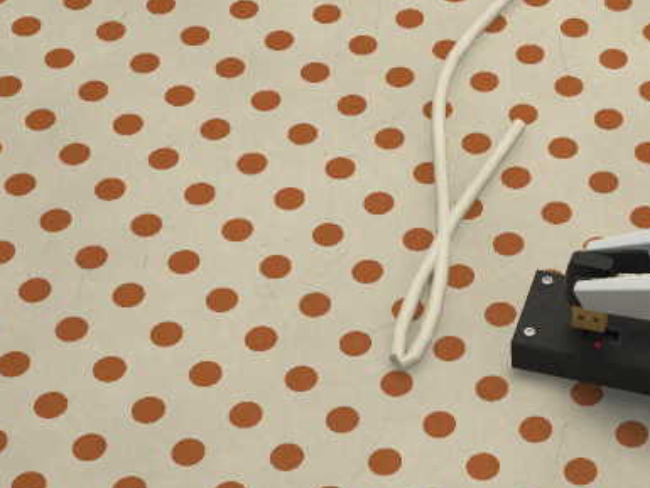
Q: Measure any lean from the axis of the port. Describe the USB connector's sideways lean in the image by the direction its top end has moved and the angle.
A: Right, 2°
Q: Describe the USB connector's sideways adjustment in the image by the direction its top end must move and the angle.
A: Left, 2°
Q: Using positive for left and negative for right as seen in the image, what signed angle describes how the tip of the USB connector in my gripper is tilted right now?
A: 2°
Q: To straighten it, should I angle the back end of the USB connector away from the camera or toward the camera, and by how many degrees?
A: Toward the camera, 6 degrees
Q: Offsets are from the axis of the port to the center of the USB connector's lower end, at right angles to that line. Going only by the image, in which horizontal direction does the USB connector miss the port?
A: Leftward
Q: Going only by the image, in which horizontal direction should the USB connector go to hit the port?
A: Rightward
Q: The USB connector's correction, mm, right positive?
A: 4.3 mm
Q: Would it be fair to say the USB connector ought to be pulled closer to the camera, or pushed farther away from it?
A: pulled
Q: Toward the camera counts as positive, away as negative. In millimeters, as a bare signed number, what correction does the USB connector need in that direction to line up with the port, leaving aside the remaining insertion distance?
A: 1.5
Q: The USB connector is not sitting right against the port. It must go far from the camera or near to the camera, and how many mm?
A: Near to the camera, by 1.5 mm.
